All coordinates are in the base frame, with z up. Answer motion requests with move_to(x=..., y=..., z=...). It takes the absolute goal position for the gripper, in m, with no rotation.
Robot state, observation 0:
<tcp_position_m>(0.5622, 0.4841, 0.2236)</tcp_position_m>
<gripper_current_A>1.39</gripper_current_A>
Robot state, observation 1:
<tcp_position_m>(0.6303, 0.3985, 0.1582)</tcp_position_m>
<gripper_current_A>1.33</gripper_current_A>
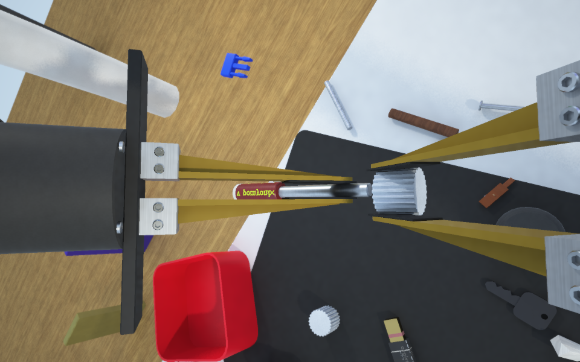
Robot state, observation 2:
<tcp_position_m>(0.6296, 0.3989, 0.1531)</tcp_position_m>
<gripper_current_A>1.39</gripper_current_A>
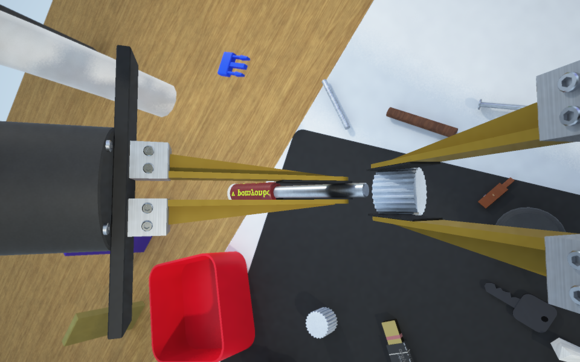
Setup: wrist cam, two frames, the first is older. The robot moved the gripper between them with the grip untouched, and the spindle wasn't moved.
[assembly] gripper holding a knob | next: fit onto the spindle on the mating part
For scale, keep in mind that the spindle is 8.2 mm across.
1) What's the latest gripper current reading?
1.39 A
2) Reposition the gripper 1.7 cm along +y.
move_to(x=0.6296, y=0.4159, z=0.1531)
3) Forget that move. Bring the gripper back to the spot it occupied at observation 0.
move_to(x=0.5622, y=0.4841, z=0.2236)
